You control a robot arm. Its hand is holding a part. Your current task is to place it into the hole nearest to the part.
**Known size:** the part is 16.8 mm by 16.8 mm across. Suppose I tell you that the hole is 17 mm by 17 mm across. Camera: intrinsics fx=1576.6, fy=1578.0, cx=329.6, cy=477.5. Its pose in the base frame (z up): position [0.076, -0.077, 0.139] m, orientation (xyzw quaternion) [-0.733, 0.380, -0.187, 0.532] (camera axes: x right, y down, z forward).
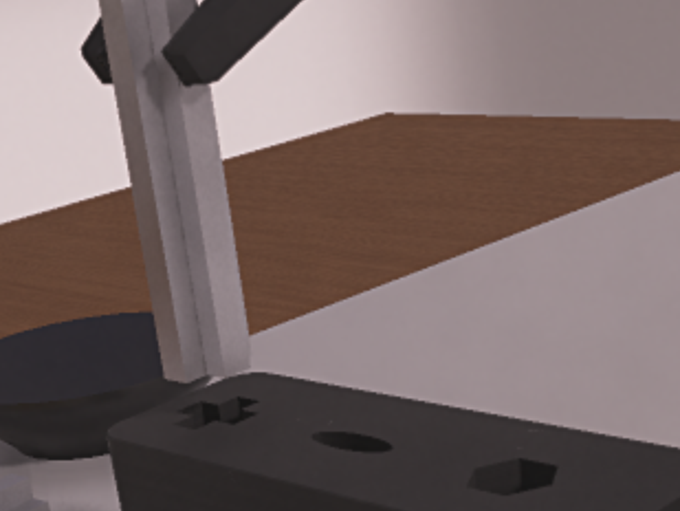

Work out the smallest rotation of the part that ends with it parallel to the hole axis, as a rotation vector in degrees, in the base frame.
[0, 0, 0]
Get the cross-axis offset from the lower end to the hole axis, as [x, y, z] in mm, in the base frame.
[0.1, 0.0, 0.0]
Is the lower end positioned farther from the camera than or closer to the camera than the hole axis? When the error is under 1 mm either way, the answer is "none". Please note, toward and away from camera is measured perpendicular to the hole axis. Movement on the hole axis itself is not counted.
none
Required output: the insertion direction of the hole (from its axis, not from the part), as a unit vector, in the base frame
[0.00, 0.00, -1.00]
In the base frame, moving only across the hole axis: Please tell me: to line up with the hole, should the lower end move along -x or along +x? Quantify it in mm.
0.1 mm +x
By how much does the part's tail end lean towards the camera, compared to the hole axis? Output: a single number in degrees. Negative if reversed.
0.0
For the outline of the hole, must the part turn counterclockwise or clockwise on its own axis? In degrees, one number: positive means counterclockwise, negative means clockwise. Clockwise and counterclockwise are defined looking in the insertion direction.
0.0
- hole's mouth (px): [216, 412]
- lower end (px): [208, 367]
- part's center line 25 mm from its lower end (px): [187, 239]
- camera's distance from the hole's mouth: 30.5 cm
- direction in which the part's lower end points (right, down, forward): [0.13, 0.92, 0.36]
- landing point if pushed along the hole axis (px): [216, 412]
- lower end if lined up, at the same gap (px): [209, 367]
